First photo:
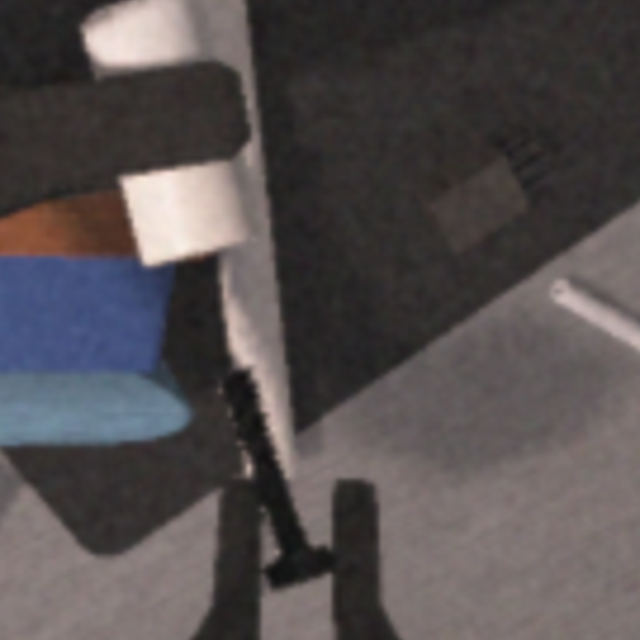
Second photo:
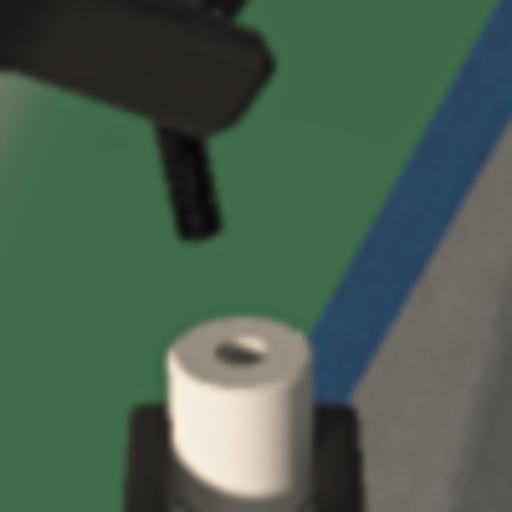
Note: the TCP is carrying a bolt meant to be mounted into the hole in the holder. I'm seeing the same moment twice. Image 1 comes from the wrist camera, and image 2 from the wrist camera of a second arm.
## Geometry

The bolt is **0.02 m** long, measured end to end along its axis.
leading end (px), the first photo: (234, 372)
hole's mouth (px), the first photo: (204, 250)
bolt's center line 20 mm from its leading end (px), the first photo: (303, 577)
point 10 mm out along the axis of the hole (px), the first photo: (231, 353)
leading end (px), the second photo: (200, 232)
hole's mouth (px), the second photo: (240, 352)
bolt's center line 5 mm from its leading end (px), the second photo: (188, 175)
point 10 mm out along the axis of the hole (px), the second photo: (237, 245)
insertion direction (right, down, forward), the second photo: [0.02, 0.83, 0.55]
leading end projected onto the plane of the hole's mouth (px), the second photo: (205, 357)
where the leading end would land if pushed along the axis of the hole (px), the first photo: (202, 250)
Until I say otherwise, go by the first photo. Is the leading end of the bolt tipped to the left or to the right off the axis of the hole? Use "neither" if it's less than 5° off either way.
neither
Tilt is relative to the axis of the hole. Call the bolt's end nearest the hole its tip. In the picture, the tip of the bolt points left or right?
left
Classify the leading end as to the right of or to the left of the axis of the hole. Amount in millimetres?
0 mm
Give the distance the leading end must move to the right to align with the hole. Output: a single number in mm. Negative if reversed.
0
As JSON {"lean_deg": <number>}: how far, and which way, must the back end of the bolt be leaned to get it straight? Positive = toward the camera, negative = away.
{"lean_deg": -8.3}
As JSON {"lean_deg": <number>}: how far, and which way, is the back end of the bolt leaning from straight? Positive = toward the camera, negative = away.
{"lean_deg": 8.3}
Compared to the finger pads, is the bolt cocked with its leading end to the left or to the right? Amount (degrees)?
left, 19.4°
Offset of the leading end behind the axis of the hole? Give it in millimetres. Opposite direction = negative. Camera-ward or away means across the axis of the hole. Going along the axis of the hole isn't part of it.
-3
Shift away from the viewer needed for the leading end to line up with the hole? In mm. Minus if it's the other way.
3
